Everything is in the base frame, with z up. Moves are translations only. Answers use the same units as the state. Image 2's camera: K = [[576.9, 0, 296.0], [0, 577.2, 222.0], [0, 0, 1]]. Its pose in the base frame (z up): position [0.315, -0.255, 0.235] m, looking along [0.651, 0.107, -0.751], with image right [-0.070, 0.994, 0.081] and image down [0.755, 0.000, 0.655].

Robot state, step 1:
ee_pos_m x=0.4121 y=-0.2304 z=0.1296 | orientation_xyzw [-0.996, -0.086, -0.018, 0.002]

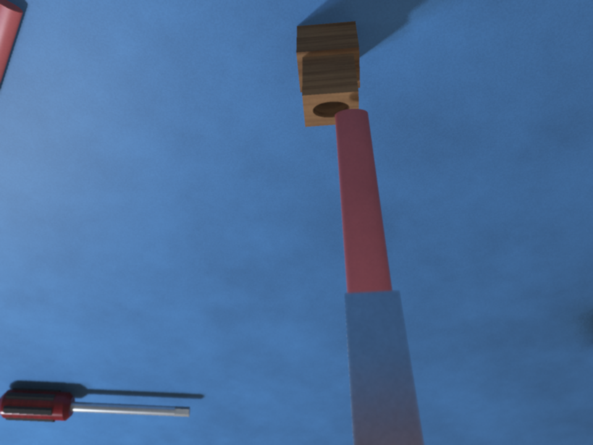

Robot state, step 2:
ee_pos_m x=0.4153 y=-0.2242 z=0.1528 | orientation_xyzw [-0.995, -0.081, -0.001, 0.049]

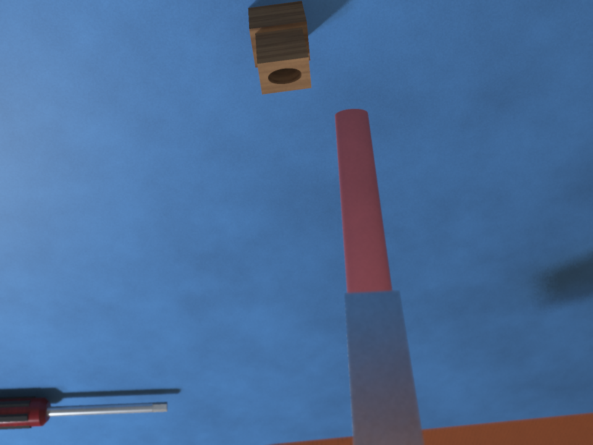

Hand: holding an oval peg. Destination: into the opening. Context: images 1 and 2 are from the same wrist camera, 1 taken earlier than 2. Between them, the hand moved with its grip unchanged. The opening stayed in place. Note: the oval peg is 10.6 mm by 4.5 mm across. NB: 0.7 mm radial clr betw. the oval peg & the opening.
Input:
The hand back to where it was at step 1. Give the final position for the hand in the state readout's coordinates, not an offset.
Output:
x=0.4121 y=-0.2304 z=0.1296

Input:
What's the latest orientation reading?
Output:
[-0.995, -0.081, -0.001, 0.049]
